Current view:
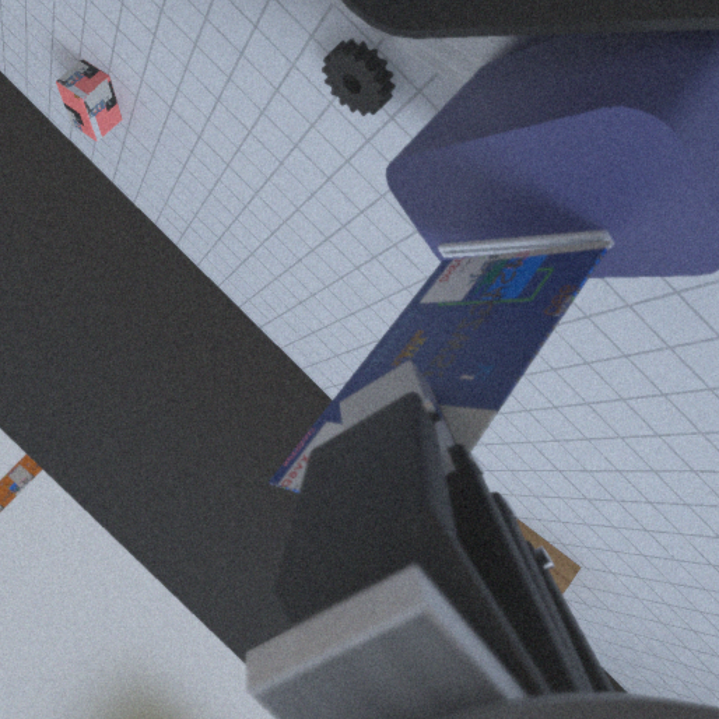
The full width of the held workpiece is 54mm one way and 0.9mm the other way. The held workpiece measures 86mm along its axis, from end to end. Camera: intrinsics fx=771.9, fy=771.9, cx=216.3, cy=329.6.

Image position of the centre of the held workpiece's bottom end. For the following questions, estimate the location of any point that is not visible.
(518, 252)
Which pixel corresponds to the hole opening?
(513, 248)
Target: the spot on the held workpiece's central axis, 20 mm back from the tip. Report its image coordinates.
(480, 303)
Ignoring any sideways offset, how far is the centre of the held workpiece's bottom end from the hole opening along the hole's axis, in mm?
2.2 mm
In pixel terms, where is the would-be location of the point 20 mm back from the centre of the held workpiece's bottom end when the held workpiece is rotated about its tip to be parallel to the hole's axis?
(475, 303)
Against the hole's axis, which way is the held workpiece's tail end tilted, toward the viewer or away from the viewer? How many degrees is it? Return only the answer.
3° toward
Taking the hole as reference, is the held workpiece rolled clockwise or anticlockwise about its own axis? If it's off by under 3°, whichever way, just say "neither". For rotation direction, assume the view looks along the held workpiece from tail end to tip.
neither
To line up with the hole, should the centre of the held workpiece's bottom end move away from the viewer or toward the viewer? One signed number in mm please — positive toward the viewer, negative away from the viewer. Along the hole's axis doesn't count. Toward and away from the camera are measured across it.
-3.0
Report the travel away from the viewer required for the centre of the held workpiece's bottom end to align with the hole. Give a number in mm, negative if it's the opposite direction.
3.0
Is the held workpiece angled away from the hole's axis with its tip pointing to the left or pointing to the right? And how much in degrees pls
3° left
